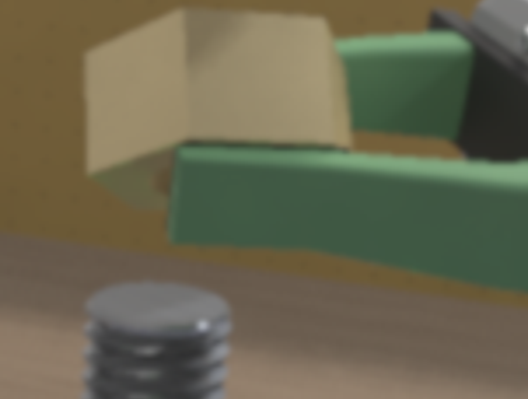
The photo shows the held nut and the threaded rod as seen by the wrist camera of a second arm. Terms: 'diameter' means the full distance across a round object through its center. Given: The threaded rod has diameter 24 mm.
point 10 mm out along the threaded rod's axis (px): [163, 242]
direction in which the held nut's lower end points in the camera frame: [0.06, 0.95, -0.31]
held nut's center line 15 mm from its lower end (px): [221, 91]
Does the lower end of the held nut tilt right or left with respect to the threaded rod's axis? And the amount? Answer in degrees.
7 degrees right
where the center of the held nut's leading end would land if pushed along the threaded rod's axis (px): [217, 303]
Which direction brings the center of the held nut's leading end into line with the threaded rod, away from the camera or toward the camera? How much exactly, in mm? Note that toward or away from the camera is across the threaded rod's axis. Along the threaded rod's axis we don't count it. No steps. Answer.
1.6 mm toward
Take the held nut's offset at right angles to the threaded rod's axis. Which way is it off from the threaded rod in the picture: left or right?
Right
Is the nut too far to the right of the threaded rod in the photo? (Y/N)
Y
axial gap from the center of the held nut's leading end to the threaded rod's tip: 20.5 mm
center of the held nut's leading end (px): [226, 179]
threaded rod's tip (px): [159, 302]
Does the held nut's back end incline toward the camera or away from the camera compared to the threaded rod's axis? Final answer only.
away
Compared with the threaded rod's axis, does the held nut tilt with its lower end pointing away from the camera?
no
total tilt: 29 degrees
